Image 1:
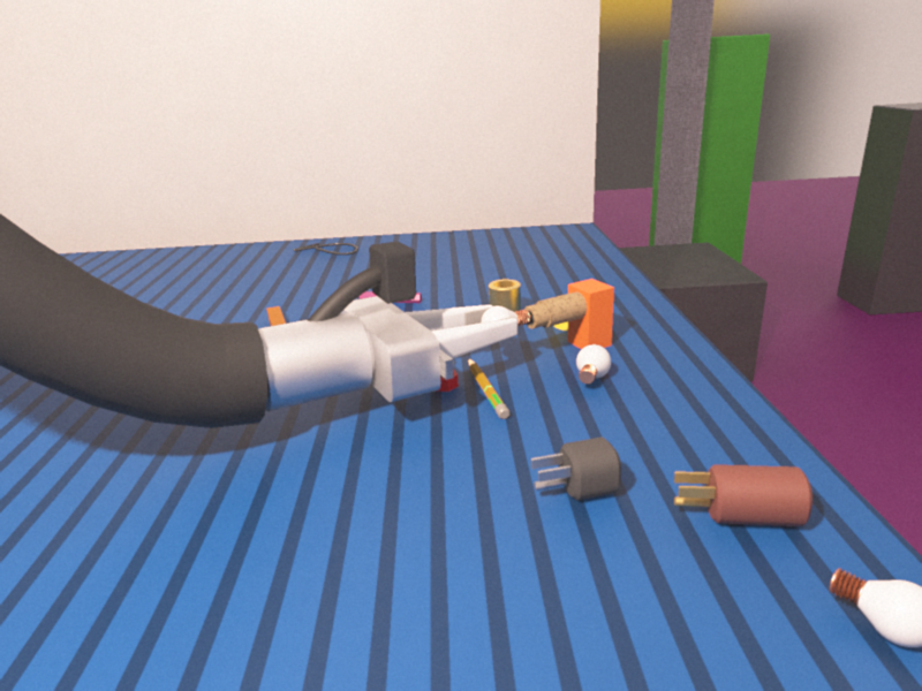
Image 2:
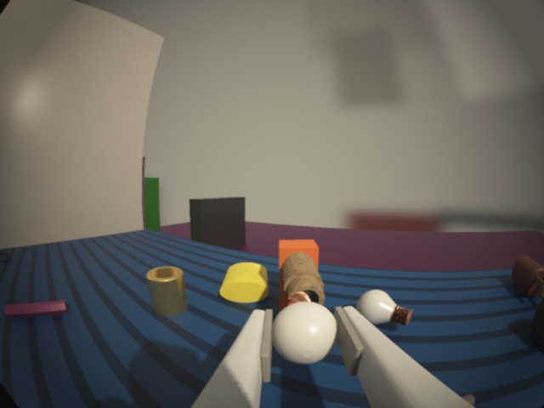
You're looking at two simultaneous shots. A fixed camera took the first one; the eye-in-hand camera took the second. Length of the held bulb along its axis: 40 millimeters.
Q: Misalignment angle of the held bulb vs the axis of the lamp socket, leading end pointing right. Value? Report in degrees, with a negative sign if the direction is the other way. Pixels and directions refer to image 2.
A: -1
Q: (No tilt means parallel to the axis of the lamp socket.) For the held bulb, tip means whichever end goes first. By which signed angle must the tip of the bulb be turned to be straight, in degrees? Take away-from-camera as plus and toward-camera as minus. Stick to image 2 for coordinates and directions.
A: -2°
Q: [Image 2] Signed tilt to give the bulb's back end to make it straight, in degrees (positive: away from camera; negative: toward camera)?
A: +2°
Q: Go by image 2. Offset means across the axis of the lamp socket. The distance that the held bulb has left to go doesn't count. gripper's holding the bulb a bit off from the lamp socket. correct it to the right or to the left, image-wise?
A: to the right
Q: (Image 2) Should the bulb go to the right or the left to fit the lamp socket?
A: It should go to the right.
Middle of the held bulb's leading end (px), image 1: (526, 316)
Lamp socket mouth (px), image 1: (529, 317)
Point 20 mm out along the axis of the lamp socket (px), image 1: (508, 323)
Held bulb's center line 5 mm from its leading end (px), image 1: (521, 317)
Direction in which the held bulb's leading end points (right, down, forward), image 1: [0.88, -0.20, 0.44]
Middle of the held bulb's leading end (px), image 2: (298, 301)
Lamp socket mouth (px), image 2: (306, 300)
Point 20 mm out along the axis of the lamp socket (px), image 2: (312, 323)
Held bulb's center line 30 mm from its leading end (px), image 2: (305, 337)
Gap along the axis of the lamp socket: 0 mm
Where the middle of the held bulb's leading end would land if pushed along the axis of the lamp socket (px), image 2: (298, 301)
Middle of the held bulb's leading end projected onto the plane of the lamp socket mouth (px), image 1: (526, 316)
